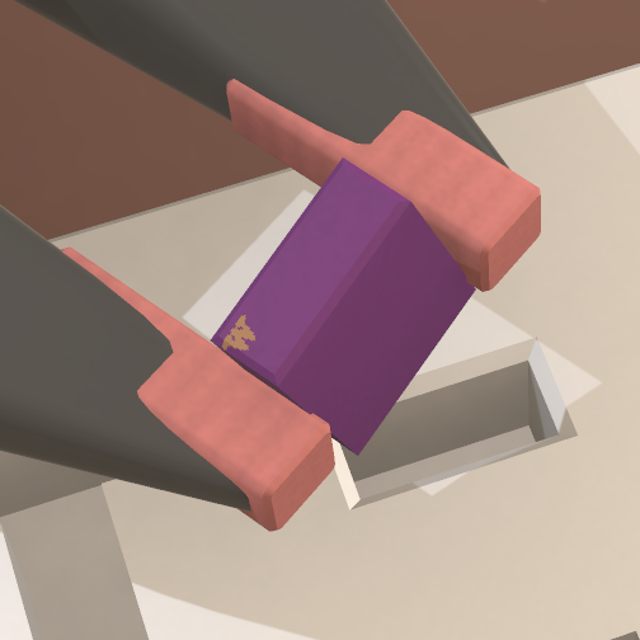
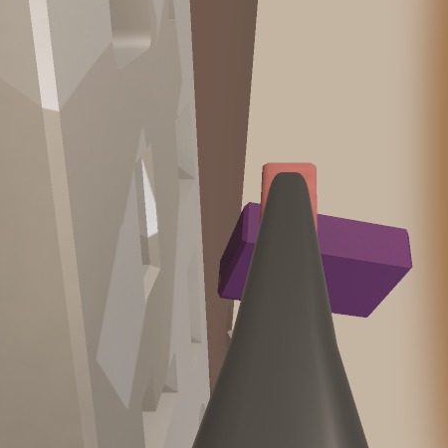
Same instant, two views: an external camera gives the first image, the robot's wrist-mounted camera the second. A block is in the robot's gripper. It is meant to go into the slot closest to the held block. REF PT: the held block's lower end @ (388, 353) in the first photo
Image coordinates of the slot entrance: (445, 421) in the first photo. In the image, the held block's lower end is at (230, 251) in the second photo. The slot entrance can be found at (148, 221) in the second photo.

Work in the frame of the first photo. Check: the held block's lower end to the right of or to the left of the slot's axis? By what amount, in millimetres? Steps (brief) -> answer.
Leading end at (388, 353), slot at (445, 421)
Gap along the axis ≈ 12.3 mm
Pushed straight in, it lands at (395, 420)
Its miss has a component of 49.6 px left
Scale that way ≈ 11.15 px/mm
Offset = 49.6 / 11.15 = 4.4 mm
=> Left, 4.4 mm
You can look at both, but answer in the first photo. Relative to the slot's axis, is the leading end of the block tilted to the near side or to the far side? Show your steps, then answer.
Leading end at (388, 353)
20 mm back along its center line: (328, 289)
If it were straight, that would be at (375, 229)
The difference has a component of 49.9 px to the near side
At about 10.82 px/mm, that's 49.9 / 10.82 = 4.6 mm
Its back end leans asin(4.6 / 20) = 13° that way, so its leading end points to the far side
=> Far side
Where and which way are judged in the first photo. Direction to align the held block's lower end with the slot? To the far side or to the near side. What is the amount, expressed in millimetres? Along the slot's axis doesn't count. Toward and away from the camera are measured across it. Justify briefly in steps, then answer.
The first photo: leading end at (388, 353), slot at (445, 421)
The second photo: leading end at (230, 251), slot at (148, 221)
Let g be the gap along the axis, d the offset away from the first photo's camera, and s the offset to the right in the first photo
s ≈ -4.4 mm
In the first photo it looks 6.2 mm out along the axis: 0.47 g + 0.88 d + 0.02 s = 6.2
In the second photo it looks 12.0 mm out along the axis: 0.97 g - 0.22 d - 0.04 s = 12.0
Solving: g = 12.3 mm, d = 0.6 mm
=> Near side, 0.6 mm
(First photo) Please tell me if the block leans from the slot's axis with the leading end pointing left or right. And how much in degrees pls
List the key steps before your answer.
Leading end at (388, 353)
20 mm back along its center line: (328, 289)
If it were straight, that would be at (375, 229)
The difference has a component of 51.4 px left
At about 12.76 px/mm, that's 51.4 / 12.76 = 4.0 mm
Its back end leans asin(4.0 / 20) = 12° that way, so its leading end points right
=> Right, 12 degrees
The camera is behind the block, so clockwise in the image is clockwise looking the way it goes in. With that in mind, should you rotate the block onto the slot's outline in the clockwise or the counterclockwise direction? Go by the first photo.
Rotate it in the clockwise direction.
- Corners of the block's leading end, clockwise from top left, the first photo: (417, 260), (467, 293), (358, 447), (308, 413)
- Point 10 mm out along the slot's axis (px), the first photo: (441, 367)
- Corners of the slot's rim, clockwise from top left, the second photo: (149, 153), (158, 264), (146, 290), (137, 171)
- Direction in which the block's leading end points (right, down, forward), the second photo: [-0.95, -0.19, -0.24]
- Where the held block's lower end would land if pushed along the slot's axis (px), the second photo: (147, 251)
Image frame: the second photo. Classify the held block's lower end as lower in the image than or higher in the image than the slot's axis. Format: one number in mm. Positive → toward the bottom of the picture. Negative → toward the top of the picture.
4.5
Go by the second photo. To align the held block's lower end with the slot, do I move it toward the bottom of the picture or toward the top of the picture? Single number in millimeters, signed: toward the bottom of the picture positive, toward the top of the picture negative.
-4.5
